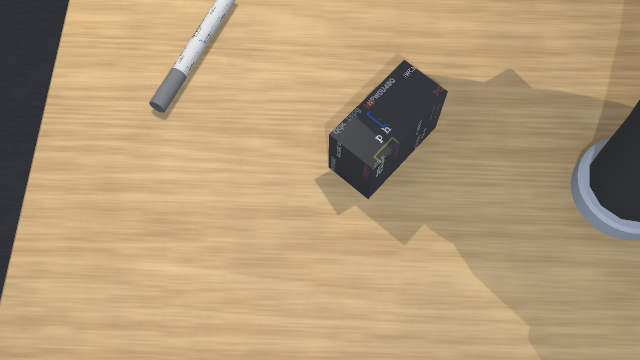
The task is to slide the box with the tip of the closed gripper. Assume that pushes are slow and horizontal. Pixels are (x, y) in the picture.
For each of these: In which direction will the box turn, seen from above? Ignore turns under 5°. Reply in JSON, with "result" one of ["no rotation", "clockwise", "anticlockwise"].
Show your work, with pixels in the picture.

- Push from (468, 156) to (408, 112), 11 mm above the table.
Center of mass: (385, 130)
Looking along the push, its line passes 38 mm right of the center of mass.
Pushing on the right turns it counterclockwise.
Answer: {"result": "anticlockwise"}
